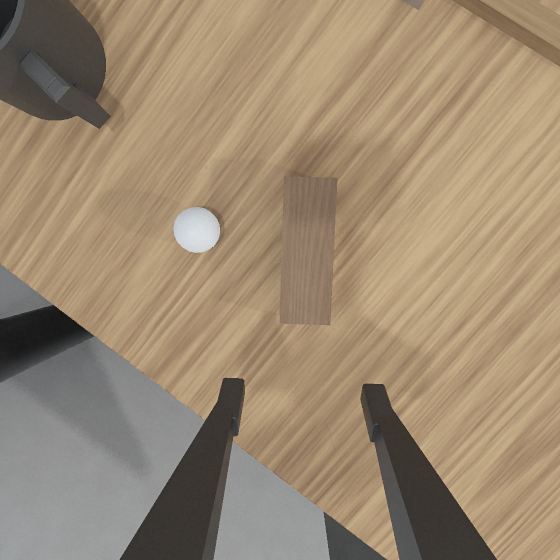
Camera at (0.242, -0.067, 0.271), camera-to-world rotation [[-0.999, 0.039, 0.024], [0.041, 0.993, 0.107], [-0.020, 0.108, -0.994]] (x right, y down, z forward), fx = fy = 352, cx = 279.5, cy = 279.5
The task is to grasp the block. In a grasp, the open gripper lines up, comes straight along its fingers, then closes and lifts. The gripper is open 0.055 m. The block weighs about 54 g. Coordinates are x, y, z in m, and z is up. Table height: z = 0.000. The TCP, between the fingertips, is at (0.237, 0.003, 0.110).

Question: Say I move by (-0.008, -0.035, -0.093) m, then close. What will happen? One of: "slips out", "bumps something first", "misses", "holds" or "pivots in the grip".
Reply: holds

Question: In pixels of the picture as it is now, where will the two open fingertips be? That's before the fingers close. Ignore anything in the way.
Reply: (268, 287) and (344, 290)

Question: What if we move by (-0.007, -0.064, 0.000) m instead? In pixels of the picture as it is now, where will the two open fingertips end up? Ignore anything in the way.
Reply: (253, 250) and (375, 255)

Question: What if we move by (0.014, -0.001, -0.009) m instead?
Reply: (218, 378) and (328, 382)

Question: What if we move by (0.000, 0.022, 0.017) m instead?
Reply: (242, 450) and (370, 456)

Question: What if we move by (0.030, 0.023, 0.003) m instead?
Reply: (184, 438) and (299, 443)

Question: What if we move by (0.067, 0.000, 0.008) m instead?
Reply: (96, 398) and (216, 403)

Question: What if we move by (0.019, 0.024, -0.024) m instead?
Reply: (217, 412) and (317, 416)

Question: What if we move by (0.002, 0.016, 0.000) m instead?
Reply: (242, 419) and (357, 424)

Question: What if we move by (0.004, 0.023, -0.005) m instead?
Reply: (240, 426) and (351, 431)
